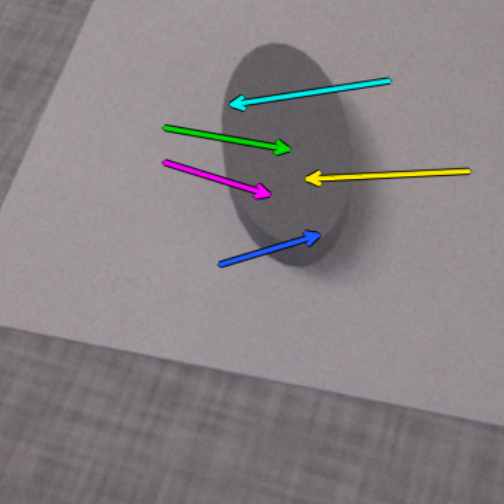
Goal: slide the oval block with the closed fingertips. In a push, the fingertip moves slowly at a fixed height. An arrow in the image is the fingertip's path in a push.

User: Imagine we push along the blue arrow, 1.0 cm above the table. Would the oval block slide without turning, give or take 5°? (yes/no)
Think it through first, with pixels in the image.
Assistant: The push goes from [220, 264] to [317, 235].
In the image, it goes mostly right.
The center of mass is at [286, 149].
The push's line passes below the center of mass.
Pushing right, below the center of mass, turns it counterclockwise.
Answer: no
